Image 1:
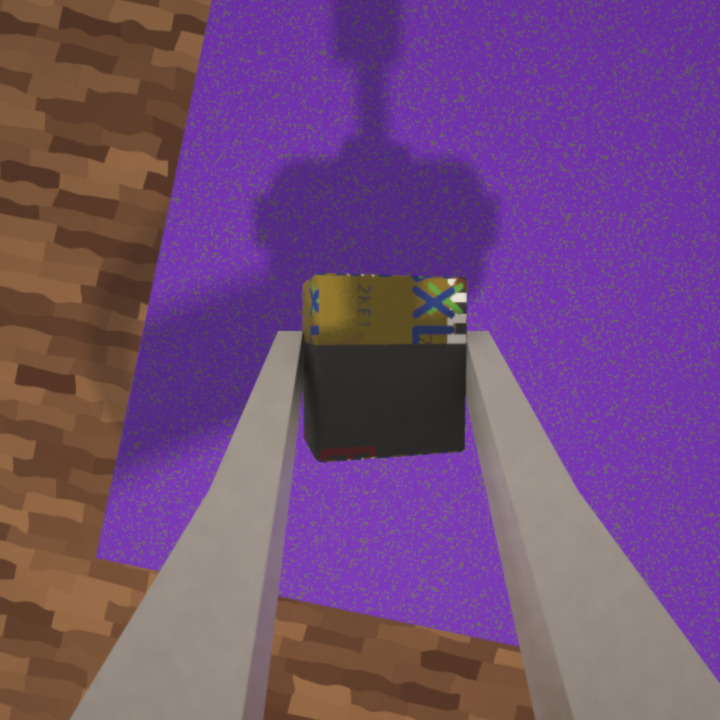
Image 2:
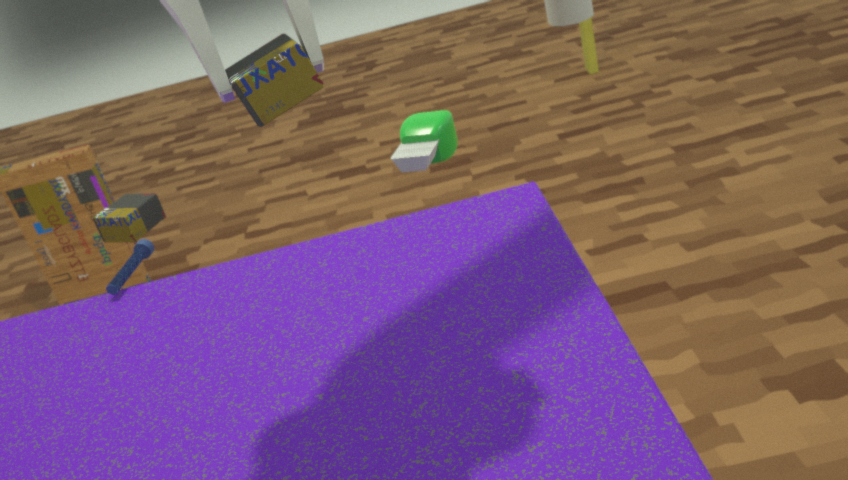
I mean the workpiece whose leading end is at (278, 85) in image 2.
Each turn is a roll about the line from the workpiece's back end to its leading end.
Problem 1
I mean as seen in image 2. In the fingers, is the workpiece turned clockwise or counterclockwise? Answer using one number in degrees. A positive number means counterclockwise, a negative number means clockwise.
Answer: 14
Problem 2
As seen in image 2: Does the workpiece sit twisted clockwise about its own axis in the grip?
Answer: No
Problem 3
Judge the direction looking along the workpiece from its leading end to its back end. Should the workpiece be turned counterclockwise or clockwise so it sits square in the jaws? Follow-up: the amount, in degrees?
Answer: Clockwise, 14°
